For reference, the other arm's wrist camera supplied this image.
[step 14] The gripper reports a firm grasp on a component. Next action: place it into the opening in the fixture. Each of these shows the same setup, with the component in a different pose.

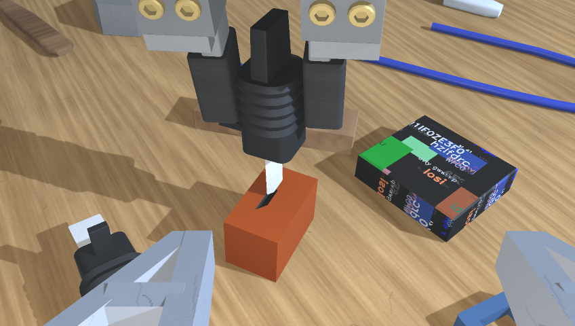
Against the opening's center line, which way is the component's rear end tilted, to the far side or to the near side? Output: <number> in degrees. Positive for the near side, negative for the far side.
-2

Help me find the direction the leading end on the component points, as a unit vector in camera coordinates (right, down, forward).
[0.02, 0.77, 0.63]

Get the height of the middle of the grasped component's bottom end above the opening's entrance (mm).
1 mm

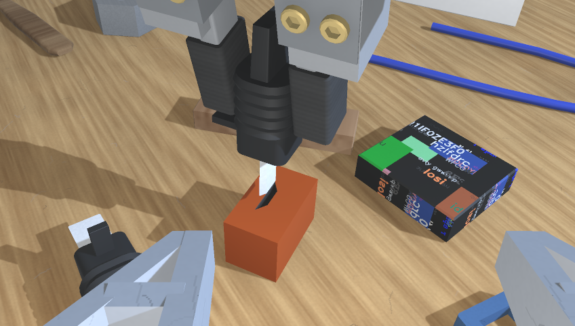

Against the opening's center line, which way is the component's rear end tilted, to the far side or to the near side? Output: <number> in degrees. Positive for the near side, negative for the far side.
0

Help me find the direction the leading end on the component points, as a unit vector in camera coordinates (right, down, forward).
[-0.03, 0.76, 0.65]

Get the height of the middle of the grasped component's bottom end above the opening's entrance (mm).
4 mm

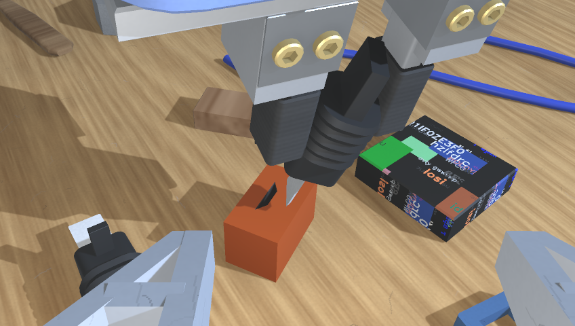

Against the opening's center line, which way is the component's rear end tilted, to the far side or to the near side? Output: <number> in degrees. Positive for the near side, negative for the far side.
9

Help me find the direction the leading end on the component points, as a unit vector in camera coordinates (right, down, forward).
[-0.36, 0.60, 0.72]

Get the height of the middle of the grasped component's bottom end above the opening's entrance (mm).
4 mm

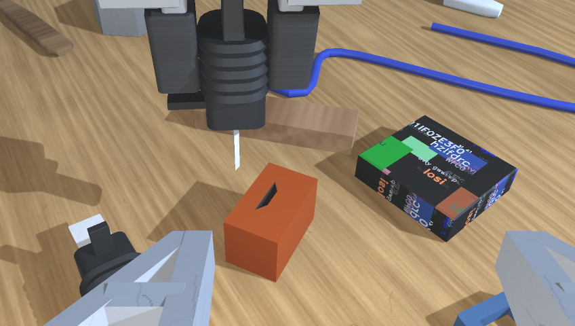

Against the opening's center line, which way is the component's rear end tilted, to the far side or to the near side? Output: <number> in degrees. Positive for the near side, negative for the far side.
0

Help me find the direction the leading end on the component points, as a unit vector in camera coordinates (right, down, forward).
[-0.03, 0.75, 0.66]

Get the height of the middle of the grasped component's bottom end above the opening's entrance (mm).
15 mm

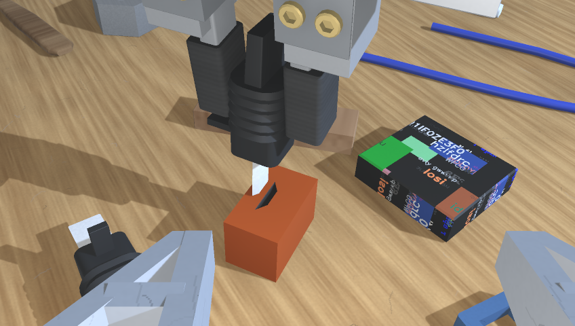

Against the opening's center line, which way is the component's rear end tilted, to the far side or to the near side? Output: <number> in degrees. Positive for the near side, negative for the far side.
0

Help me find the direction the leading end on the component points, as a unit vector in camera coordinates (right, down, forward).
[-0.05, 0.75, 0.66]

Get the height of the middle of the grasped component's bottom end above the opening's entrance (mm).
0 mm

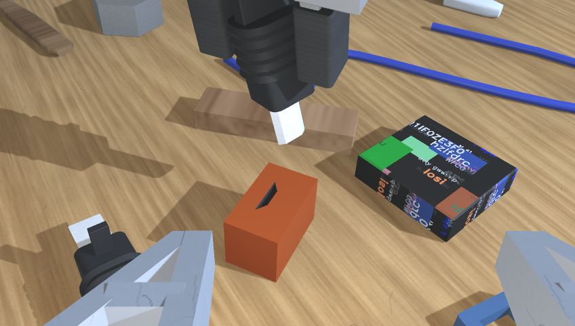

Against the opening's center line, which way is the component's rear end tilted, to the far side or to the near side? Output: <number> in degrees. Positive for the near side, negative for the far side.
-2

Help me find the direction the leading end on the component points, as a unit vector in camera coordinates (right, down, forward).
[0.20, 0.77, 0.61]

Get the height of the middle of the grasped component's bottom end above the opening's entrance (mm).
13 mm

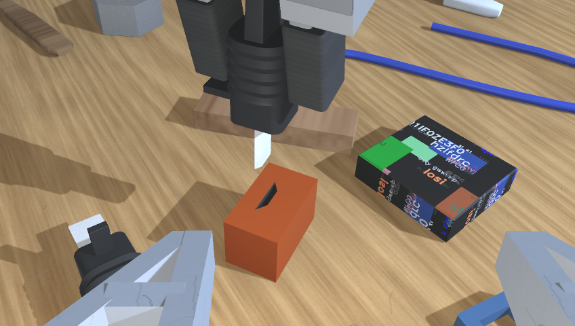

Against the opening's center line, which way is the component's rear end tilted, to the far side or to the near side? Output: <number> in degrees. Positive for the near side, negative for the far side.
0

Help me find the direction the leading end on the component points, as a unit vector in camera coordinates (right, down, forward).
[-0.03, 0.76, 0.65]

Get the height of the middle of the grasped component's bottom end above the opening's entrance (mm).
14 mm

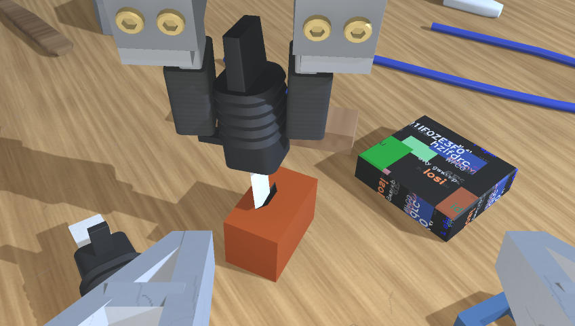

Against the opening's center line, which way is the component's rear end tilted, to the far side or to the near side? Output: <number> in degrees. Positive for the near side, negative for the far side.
-3

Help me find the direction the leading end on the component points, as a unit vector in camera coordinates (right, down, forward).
[0.07, 0.79, 0.61]

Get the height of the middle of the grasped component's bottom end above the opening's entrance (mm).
2 mm
